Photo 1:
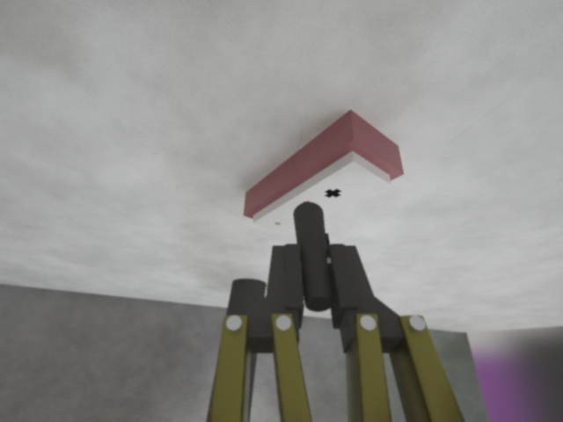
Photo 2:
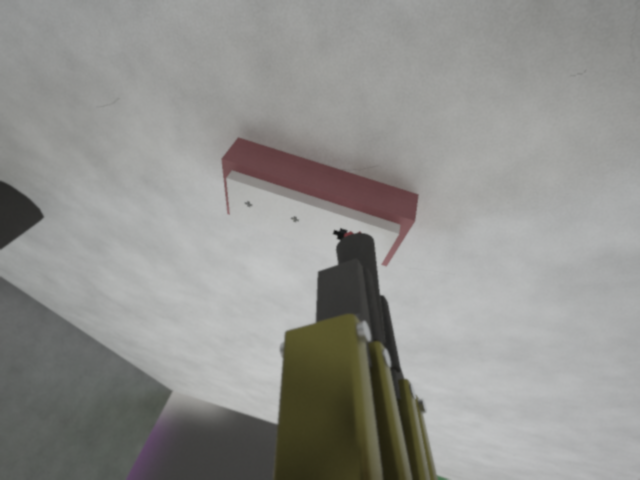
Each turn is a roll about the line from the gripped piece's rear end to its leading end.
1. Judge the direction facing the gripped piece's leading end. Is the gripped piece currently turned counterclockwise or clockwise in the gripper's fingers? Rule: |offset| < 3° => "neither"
clockwise

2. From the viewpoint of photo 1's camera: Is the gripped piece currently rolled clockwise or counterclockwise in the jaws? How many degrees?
counterclockwise, 14°

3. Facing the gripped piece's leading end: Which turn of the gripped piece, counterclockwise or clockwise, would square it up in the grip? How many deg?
counterclockwise, 14°
